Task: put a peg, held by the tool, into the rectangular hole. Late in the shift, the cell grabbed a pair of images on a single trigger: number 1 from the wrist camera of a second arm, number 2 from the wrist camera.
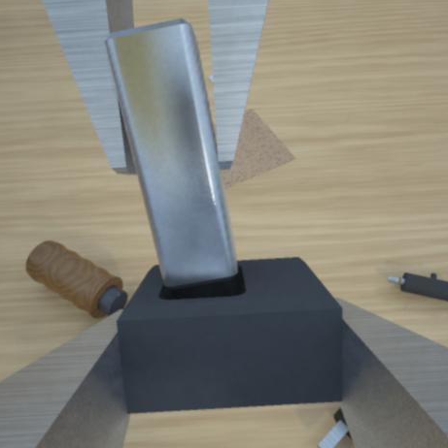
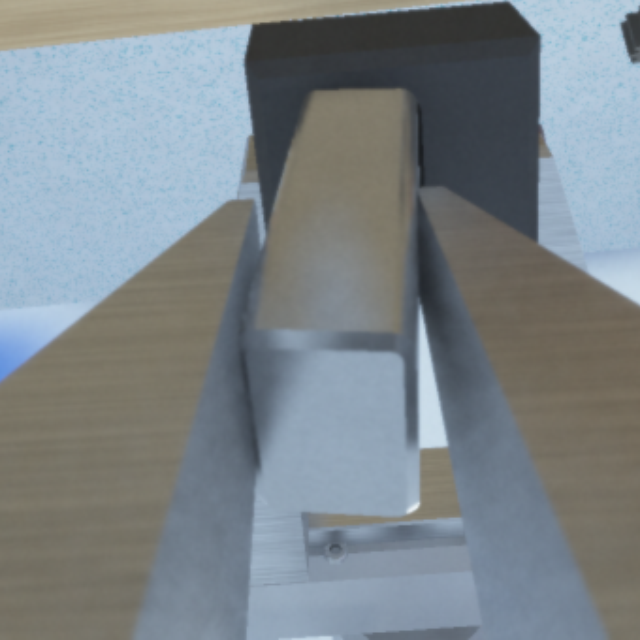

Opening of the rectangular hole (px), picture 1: (203, 280)
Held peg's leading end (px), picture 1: (204, 267)
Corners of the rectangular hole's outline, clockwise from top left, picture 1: (170, 267), (241, 263), (247, 295), (155, 300)
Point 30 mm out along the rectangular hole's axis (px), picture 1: (194, 150)
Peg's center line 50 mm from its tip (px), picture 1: (157, 48)
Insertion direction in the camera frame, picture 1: [0.05, 0.98, 0.21]
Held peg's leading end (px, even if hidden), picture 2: (362, 157)
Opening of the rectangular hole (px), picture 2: (363, 175)
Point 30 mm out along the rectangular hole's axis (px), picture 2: (380, 287)
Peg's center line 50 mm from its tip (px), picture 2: (332, 418)
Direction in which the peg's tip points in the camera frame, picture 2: [0.11, -0.45, 0.89]
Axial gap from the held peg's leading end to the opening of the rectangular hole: 1.9 mm
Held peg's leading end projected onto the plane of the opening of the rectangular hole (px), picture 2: (362, 152)
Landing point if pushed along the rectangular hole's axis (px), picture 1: (204, 275)

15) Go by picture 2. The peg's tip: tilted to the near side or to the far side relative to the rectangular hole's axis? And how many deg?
Near side, 4°

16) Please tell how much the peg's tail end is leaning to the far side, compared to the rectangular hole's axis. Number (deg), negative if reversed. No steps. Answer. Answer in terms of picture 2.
4

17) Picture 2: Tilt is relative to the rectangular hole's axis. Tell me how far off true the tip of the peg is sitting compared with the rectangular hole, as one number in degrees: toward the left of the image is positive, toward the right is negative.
-8°

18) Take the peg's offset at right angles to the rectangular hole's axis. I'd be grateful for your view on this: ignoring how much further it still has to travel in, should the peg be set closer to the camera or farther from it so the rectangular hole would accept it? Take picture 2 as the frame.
farther

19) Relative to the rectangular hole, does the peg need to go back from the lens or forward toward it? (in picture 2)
Back from the lens, 4.0 mm.
